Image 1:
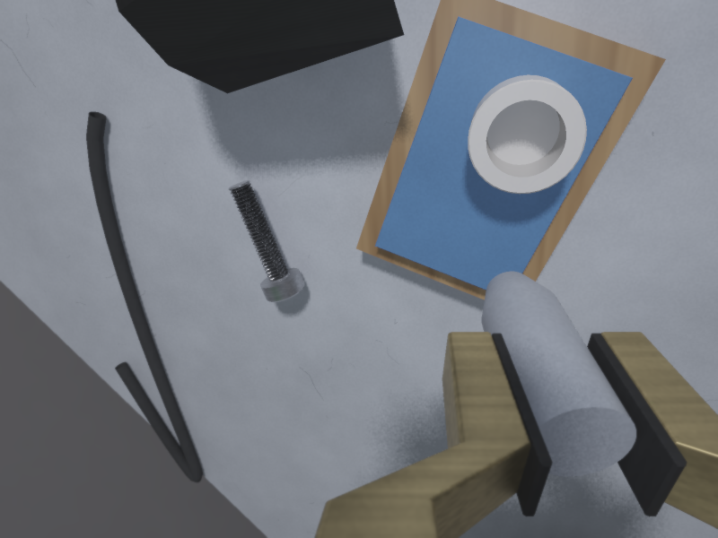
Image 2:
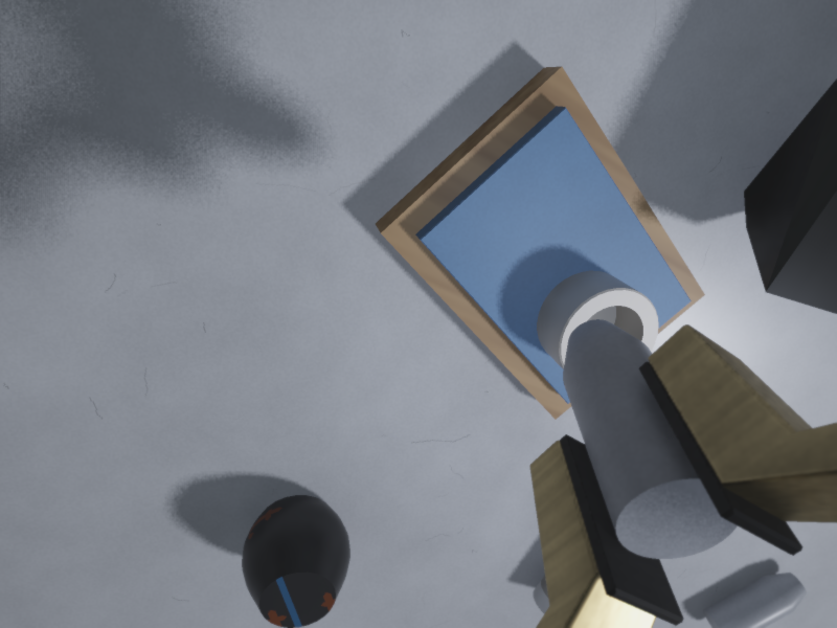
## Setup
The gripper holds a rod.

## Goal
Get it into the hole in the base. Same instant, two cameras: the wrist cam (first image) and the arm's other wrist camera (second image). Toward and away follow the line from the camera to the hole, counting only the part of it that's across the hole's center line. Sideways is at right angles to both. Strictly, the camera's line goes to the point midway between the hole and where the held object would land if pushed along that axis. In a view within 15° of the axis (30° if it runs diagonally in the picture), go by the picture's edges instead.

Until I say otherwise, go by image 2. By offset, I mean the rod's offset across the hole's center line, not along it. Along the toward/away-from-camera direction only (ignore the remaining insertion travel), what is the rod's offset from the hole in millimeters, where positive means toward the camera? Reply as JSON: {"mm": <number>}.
{"mm": 26}

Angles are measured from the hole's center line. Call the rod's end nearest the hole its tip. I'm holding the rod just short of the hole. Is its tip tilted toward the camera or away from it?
Away from the camera.

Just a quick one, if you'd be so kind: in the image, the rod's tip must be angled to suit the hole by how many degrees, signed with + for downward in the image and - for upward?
+15°
